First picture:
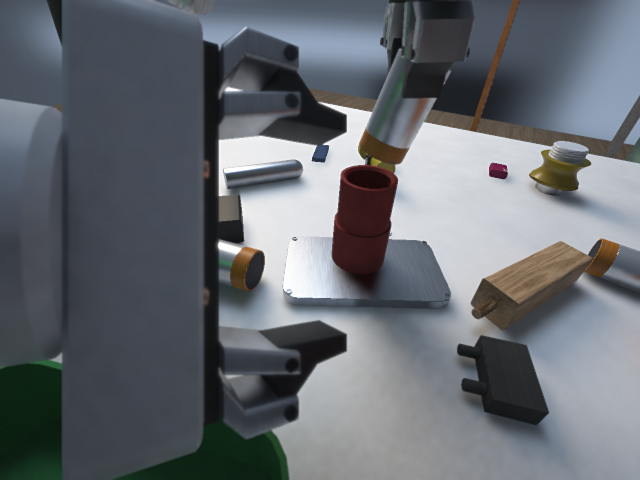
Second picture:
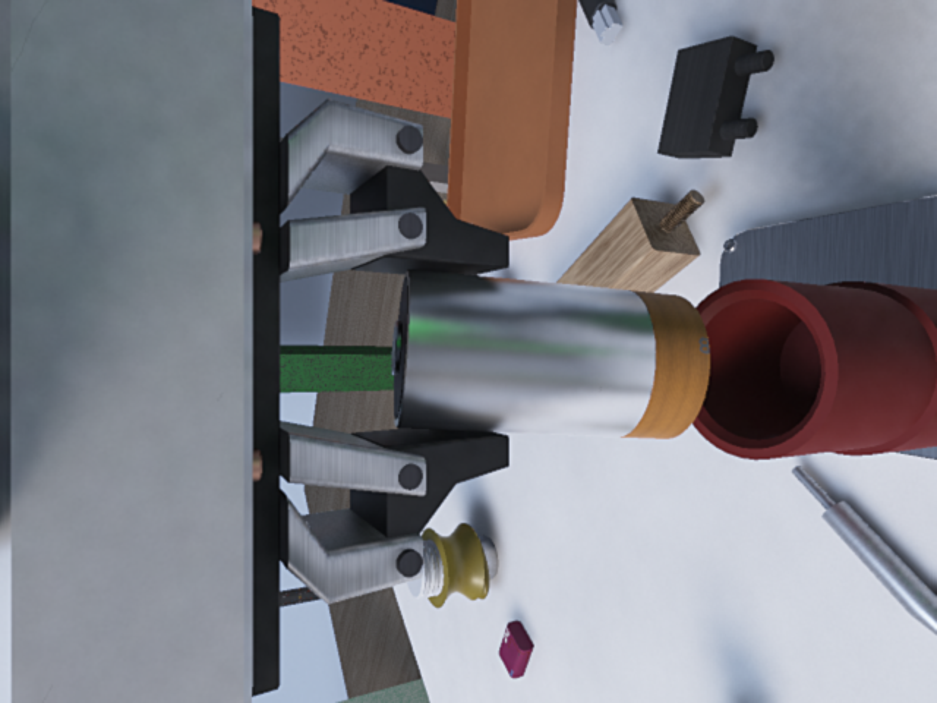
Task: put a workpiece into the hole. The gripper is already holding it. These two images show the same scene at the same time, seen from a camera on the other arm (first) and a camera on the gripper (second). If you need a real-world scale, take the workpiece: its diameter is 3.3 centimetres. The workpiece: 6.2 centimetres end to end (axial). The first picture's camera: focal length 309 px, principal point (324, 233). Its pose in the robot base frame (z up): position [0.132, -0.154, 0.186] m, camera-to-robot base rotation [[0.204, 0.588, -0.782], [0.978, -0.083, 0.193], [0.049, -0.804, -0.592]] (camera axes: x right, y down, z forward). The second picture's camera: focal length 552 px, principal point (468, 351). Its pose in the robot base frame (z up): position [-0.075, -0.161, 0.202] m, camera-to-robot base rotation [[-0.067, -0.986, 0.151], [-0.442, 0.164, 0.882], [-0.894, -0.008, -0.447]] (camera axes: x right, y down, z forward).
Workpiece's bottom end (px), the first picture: (380, 152)
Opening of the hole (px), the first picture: (369, 176)
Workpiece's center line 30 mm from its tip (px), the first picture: (400, 110)
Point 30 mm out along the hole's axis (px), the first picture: (375, 136)
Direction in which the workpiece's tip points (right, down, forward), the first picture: [-0.32, 0.73, 0.60]
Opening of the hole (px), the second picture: (744, 369)
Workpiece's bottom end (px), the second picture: (666, 366)
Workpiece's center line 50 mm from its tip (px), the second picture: (451, 351)
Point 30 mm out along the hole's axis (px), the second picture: (649, 369)
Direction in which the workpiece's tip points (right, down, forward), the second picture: [0.98, 0.07, 0.19]
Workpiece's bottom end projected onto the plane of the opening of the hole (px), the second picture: (724, 366)
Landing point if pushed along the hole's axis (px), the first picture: (376, 177)
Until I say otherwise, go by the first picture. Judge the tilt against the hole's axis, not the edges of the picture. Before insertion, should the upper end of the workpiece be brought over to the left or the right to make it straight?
left
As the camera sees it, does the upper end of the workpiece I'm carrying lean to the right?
Yes
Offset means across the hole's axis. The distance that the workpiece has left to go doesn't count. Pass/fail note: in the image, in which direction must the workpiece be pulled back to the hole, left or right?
Left
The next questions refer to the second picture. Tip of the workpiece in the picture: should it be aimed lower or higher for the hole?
higher
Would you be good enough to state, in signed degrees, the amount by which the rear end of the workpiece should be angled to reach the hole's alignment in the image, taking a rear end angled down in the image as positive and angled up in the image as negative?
+4°
